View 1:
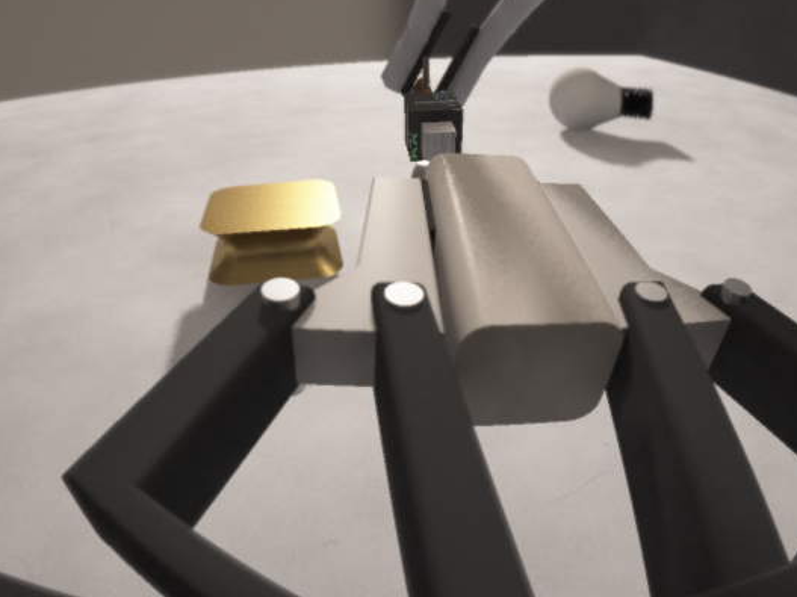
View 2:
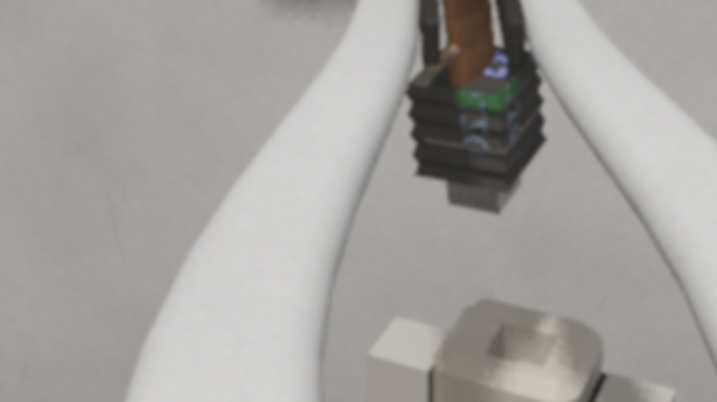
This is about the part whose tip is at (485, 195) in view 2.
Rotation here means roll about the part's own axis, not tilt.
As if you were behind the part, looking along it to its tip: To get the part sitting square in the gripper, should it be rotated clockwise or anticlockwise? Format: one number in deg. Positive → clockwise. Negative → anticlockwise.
-27.8
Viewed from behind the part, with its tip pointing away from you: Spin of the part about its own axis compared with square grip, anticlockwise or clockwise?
Clockwise
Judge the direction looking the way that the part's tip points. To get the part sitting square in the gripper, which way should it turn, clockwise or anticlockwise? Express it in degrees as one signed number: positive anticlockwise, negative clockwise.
27.8
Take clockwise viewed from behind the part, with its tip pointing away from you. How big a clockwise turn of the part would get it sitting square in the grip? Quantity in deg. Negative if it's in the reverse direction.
-27.8
